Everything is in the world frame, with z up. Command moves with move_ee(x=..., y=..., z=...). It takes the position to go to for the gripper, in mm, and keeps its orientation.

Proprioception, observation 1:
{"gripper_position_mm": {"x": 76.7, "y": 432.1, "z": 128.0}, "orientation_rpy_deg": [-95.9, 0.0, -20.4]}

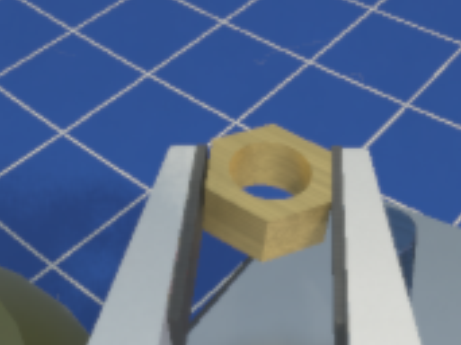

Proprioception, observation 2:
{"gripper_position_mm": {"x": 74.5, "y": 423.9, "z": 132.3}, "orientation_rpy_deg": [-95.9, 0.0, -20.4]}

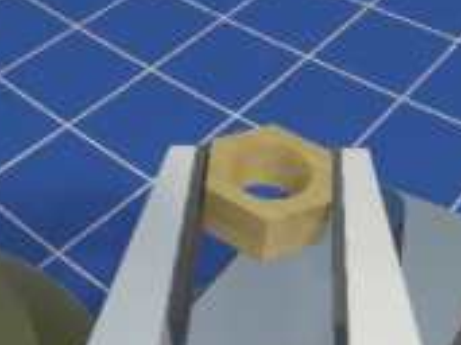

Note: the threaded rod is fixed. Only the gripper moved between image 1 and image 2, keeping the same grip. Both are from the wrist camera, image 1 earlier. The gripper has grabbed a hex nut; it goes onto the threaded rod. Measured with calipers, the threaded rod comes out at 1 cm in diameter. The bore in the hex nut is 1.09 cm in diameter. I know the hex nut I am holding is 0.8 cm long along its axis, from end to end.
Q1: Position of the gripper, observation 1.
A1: {"x": 76.7, "y": 432.1, "z": 128.0}
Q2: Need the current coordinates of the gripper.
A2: {"x": 74.5, "y": 423.9, "z": 132.3}
